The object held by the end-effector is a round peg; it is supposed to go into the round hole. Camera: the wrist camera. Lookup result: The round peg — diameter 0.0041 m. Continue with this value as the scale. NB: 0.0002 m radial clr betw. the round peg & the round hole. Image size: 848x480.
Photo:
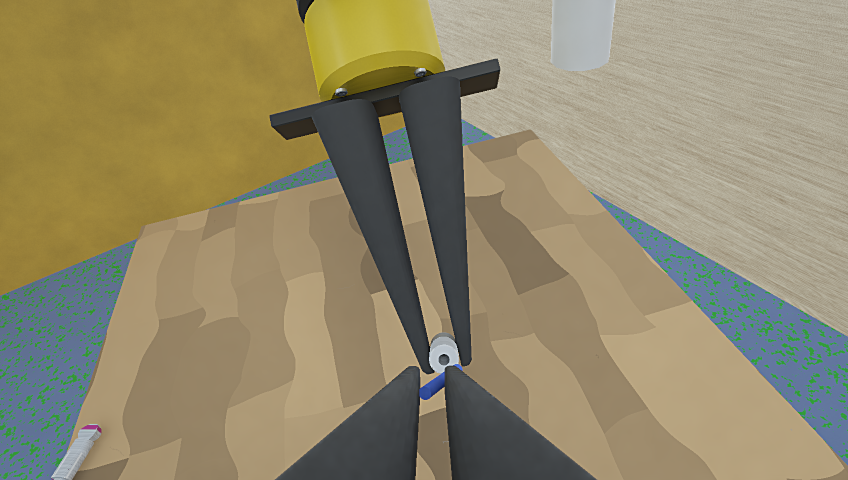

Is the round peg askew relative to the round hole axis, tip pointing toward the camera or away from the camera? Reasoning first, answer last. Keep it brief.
Tip at [457, 369]
30 mm back along its center line: [427, 391]
If it were straight, that would be at [460, 397]
The difference has a component of 5.6 px toward the camera
At about 3.23 px/mm, that's 5.6 / 3.23 = 1.7 mm
Its back end leans asin(1.7 / 30) = 3° that way, so its tip points away from the camera
=> away

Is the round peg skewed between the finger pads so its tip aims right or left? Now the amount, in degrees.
21° right

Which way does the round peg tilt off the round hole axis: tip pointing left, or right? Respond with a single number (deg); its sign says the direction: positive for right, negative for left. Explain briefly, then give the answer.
Tip at [457, 369]
30 mm back along its center line: [427, 391]
If it were straight, that would be at [460, 397]
The difference has a component of 32.9 px left
At about 3.25 px/mm, that's 32.9 / 3.25 = 10.1 mm
Its back end leans asin(10.1 / 30) = 20° that way, so its tip points right
=> 20

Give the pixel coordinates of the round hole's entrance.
[444, 359]

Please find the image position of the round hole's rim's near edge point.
[443, 354]

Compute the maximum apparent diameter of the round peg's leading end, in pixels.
12

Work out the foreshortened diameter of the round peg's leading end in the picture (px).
10

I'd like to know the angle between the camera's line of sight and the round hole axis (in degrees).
15

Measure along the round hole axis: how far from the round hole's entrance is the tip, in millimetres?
Unclear from nearly end-on: about 0 to 15 mm. A look from the side would settle it.

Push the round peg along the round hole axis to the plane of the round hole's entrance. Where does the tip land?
[456, 363]
